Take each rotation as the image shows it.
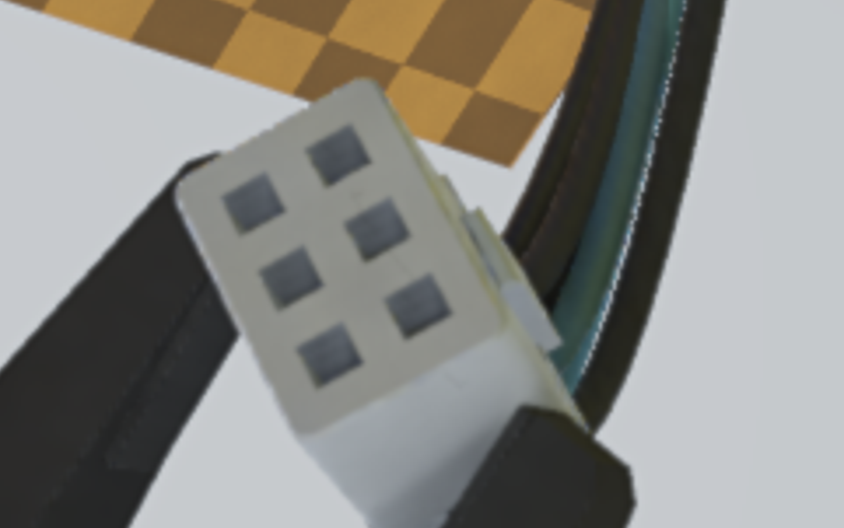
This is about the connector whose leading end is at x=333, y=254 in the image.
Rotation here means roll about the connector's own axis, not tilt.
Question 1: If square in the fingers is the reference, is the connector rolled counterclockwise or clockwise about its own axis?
clockwise
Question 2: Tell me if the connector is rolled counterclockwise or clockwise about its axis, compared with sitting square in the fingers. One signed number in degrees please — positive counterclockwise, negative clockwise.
-20
